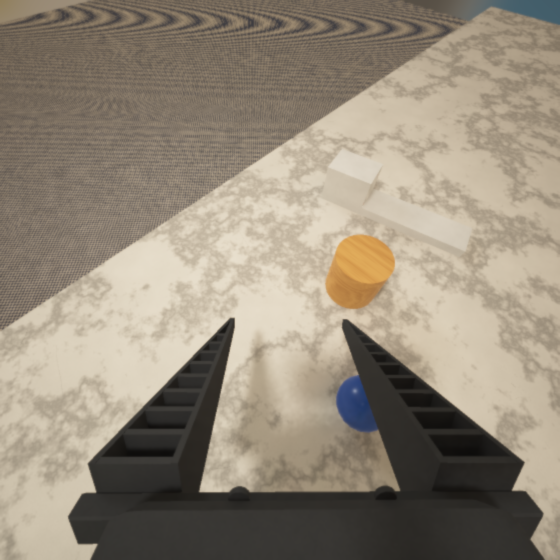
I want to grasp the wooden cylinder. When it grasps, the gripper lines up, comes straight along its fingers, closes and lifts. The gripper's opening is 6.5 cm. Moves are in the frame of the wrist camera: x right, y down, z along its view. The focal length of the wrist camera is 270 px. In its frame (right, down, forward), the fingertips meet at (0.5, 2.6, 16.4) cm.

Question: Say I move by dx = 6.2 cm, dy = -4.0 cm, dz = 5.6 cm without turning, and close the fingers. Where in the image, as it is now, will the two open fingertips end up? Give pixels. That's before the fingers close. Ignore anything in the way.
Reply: (323, 262) and (402, 263)

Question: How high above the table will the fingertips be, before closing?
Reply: 3.9 cm

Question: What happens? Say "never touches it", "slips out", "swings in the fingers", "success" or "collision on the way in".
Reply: success

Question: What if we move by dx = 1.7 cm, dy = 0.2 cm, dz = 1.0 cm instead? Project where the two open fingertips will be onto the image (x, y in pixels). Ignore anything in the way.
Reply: (264, 323) and (365, 324)

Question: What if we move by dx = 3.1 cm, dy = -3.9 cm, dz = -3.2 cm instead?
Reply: (288, 251) and (420, 253)

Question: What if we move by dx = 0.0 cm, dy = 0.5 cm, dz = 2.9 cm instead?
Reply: (241, 322) and (332, 323)

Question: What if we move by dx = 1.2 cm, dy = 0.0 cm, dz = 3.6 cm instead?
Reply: (259, 314) and (347, 315)
